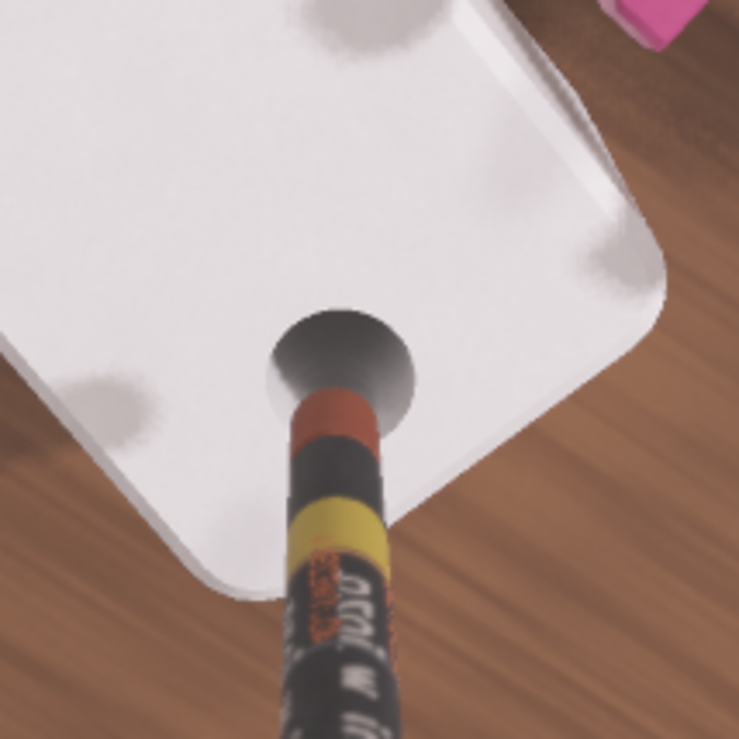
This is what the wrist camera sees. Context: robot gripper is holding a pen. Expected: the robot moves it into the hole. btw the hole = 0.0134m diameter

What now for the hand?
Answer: It's lined up and straight, so slide it straight in.
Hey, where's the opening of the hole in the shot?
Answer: (340, 380)
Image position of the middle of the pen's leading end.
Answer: (334, 424)
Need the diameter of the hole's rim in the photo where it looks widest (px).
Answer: 150 px
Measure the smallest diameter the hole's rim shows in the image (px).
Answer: 141 px
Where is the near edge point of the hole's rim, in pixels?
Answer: (338, 308)
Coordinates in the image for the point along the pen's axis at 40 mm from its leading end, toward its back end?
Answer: (339, 670)
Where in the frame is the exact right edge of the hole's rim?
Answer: (415, 378)
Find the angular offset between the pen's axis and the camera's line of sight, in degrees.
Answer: 22°
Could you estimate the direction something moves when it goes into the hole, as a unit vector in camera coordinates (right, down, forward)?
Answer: [0.02, -0.20, 0.98]
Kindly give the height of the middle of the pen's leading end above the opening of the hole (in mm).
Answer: 15 mm
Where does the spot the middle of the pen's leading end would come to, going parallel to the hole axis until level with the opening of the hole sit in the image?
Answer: (332, 359)
